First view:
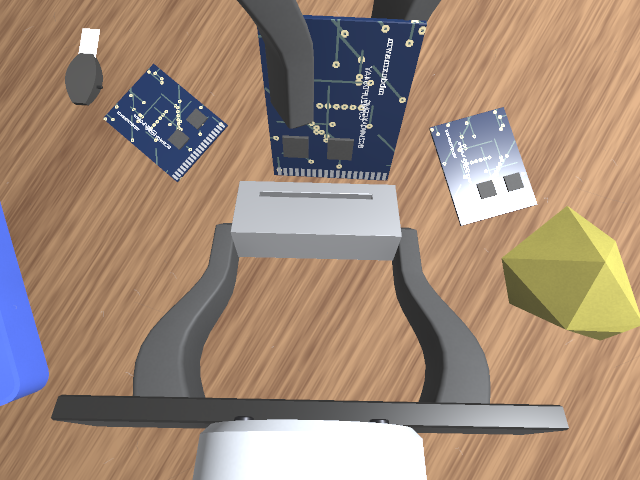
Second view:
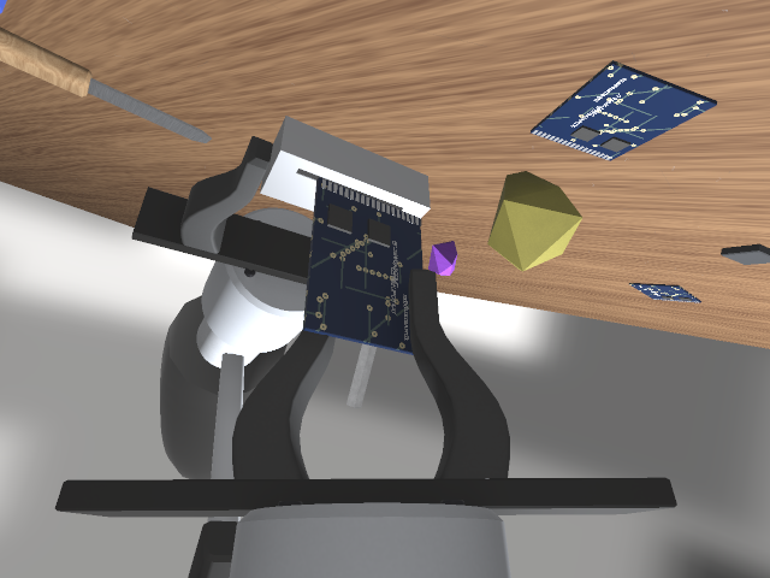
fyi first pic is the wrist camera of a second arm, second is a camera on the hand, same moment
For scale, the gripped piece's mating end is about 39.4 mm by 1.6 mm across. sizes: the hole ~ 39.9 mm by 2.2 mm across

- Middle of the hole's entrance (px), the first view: (315, 195)

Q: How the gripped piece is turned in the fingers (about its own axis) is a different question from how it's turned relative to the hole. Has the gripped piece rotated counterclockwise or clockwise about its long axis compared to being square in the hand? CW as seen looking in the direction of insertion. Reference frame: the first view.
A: Clockwise
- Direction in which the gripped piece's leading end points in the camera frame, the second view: [-0.01, -0.87, 0.50]
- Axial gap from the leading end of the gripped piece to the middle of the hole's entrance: 4.9 mm
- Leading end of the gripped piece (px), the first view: (330, 176)
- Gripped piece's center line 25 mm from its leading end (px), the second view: (370, 261)
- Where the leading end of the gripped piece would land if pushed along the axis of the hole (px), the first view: (330, 186)
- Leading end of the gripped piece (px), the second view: (371, 199)
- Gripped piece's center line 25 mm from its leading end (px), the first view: (334, 117)
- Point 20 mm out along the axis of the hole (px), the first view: (316, 153)
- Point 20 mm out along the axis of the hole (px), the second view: (350, 238)
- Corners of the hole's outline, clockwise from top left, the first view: (259, 191), (371, 194), (372, 198), (259, 196)
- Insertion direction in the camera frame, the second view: [-0.01, -0.87, 0.50]

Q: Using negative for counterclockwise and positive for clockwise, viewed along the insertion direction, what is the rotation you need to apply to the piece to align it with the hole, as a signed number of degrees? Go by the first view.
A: -2°

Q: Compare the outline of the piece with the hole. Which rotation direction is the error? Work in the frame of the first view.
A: Clockwise
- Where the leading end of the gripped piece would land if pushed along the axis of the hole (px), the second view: (371, 188)

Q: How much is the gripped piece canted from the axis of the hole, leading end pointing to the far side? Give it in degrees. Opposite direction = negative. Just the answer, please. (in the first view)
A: 0

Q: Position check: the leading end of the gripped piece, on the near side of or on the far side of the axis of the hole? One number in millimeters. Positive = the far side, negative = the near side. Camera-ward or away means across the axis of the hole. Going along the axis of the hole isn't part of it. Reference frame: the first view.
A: 4.6

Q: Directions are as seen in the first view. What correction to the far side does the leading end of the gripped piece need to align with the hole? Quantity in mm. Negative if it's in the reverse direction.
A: -4.6

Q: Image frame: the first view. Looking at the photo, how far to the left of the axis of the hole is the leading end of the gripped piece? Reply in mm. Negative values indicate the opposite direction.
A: -4.9

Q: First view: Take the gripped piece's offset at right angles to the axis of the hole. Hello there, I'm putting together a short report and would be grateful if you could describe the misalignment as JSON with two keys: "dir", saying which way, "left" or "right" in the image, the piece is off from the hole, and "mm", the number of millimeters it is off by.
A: {"dir": "right", "mm": 4.9}
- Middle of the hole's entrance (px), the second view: (352, 191)
